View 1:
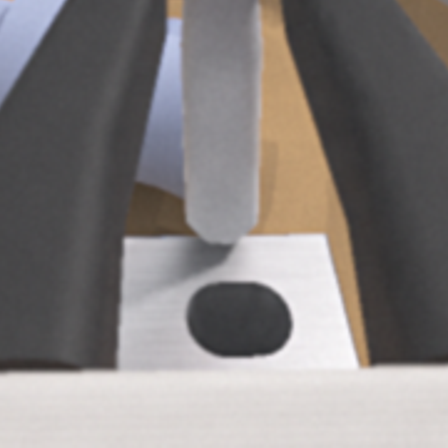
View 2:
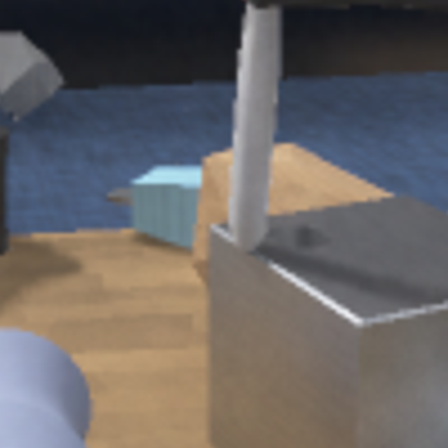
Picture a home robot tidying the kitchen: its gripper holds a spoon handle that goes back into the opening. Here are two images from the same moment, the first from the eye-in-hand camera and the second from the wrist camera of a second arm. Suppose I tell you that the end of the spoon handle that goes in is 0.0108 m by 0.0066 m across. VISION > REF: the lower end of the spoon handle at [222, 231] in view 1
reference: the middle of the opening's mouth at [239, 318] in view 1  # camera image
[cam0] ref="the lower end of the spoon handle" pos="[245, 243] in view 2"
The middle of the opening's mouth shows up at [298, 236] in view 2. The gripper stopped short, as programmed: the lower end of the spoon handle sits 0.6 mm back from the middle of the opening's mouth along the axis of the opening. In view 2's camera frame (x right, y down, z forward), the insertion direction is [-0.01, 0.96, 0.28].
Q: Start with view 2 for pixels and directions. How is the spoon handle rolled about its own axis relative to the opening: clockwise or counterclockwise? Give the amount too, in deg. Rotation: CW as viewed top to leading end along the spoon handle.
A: Clockwise, 9°
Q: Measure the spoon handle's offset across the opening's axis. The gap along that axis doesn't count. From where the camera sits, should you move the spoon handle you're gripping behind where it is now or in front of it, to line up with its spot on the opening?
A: Behind
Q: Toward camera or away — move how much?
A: 7.1 mm away from the camera.
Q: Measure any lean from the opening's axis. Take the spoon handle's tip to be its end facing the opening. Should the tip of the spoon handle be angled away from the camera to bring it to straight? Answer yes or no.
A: no
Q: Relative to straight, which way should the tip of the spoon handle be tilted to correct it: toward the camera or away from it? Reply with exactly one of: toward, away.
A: toward
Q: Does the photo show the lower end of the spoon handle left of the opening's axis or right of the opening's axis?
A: Left
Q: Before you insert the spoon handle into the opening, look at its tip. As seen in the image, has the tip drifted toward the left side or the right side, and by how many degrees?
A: The left side, 3 degrees
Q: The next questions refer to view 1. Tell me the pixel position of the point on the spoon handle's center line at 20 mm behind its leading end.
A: [221, 142]
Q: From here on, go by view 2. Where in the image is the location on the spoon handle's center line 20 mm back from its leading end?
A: [252, 156]
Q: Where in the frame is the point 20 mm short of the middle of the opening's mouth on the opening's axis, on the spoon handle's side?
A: [301, 146]
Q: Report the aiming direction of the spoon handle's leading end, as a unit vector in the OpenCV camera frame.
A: [-0.06, 0.91, 0.40]
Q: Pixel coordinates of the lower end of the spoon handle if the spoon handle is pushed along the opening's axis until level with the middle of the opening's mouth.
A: [245, 246]
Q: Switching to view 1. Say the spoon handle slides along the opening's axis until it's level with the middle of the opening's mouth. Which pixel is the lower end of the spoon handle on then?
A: [221, 234]
